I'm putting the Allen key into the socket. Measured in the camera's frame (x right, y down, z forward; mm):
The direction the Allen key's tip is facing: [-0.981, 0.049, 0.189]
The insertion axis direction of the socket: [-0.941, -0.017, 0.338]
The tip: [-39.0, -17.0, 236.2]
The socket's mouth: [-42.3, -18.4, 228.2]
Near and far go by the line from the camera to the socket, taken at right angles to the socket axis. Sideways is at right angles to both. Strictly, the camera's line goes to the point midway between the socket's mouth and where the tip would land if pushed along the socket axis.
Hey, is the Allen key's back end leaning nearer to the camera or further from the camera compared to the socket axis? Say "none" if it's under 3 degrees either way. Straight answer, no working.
Further
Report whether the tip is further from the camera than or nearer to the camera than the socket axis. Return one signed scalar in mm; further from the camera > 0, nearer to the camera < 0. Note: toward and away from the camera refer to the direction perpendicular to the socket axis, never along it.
8
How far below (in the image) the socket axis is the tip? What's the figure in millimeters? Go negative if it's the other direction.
2
